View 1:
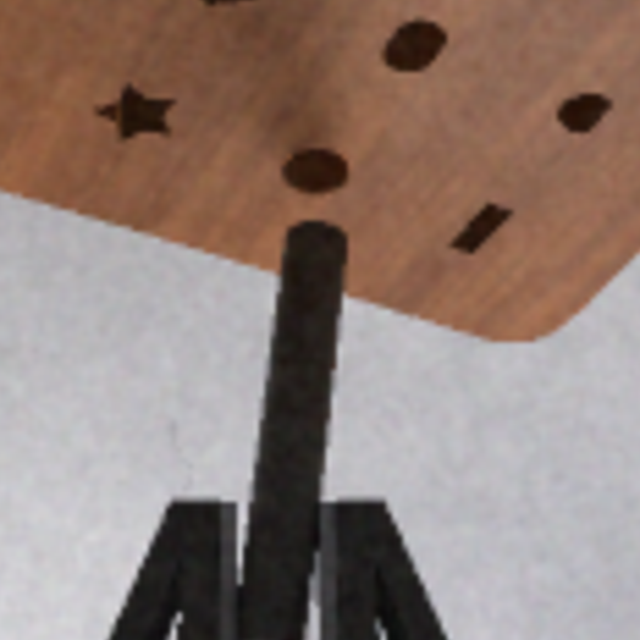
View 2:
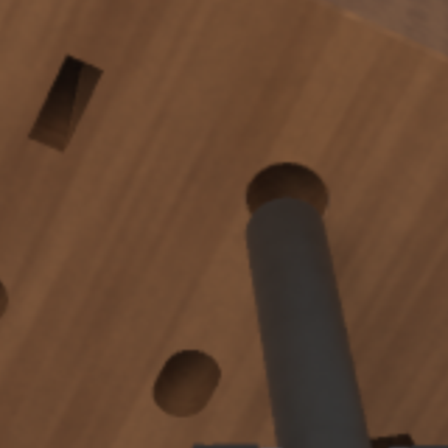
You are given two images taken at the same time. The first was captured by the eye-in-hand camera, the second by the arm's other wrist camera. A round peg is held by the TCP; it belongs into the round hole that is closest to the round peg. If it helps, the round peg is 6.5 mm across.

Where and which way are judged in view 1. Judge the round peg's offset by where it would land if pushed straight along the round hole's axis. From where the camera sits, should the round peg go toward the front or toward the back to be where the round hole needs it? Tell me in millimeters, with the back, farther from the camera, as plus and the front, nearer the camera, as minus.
-1.4 mm

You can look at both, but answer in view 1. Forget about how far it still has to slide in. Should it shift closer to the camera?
Yes

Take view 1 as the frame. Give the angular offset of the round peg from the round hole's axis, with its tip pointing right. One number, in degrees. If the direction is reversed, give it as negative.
5.9

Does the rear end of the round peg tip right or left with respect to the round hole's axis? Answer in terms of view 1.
Left
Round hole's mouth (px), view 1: (315, 172)
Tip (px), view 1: (316, 241)
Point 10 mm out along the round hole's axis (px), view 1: (317, 247)
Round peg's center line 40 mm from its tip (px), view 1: (274, 591)
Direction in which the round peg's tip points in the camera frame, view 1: [0.10, -0.85, 0.51]
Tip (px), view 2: (285, 233)
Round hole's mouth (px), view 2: (287, 200)
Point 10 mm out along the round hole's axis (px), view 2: (285, 261)
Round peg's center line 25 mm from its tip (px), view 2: (316, 406)
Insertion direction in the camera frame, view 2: [-0.01, -0.57, 0.82]
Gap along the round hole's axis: 8.0 mm
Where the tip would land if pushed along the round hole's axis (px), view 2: (286, 185)
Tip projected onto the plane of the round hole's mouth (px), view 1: (315, 181)
